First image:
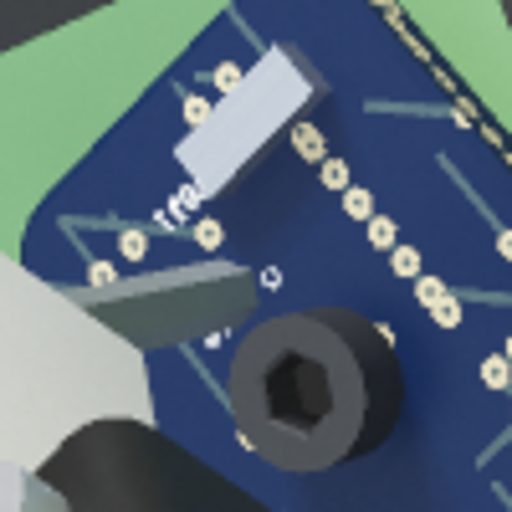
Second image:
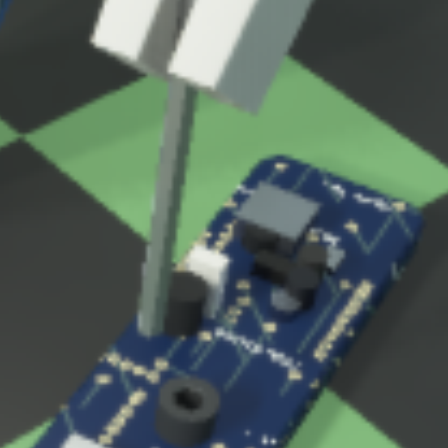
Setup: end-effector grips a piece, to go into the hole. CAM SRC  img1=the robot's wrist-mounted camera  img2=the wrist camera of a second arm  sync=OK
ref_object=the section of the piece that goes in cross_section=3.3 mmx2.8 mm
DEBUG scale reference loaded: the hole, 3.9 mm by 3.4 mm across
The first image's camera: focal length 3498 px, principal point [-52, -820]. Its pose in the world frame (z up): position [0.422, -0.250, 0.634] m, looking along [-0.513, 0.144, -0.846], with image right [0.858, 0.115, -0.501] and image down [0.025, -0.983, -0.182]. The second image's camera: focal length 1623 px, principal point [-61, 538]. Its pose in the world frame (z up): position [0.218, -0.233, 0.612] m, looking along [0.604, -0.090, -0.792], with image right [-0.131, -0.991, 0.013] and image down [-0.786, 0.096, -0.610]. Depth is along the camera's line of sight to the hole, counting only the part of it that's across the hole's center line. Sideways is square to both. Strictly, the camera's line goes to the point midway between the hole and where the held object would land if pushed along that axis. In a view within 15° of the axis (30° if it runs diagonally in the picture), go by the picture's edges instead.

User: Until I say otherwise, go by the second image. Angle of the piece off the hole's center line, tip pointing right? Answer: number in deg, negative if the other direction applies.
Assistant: 1.0
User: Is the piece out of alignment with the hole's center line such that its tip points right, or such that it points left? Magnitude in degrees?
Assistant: 1.0 deg right
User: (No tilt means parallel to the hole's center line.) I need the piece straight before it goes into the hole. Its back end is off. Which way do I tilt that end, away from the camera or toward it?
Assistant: Toward the camera.
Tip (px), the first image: [230, 293]
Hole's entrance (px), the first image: [296, 393]
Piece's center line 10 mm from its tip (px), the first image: [142, 313]
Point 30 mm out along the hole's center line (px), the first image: [7, 470]
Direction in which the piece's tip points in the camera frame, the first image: [0.47, 0.19, 0.86]
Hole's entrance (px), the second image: [189, 398]
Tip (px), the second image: [149, 329]
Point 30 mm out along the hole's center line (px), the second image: [226, 210]
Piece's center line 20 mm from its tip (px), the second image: [168, 192]
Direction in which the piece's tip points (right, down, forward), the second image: [0.00, 0.64, 0.77]
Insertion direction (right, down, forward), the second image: [-0.01, 0.61, 0.79]
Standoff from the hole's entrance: 12 mm
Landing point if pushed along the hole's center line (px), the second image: [138, 395]
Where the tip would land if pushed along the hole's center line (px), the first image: [329, 273]
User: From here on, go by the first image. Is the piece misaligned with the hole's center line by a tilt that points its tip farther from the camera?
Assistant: Yes
